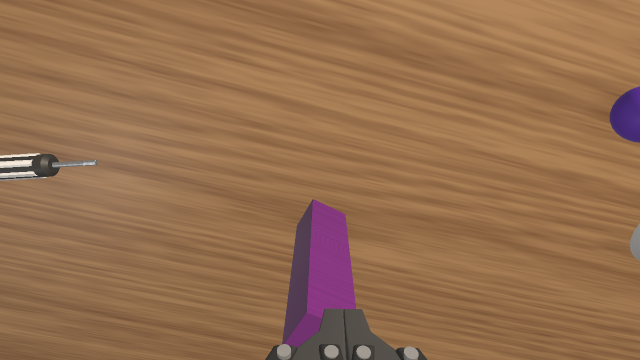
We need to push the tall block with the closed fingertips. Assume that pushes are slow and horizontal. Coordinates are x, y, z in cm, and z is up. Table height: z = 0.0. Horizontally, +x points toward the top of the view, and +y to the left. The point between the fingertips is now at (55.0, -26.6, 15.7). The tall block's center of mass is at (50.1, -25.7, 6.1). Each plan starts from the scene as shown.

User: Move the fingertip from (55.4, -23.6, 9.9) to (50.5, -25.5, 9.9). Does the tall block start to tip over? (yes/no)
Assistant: yes

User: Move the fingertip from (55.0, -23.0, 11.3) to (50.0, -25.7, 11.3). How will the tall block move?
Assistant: It starts to tip over.

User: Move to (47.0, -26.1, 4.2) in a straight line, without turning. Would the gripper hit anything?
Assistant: Yes.
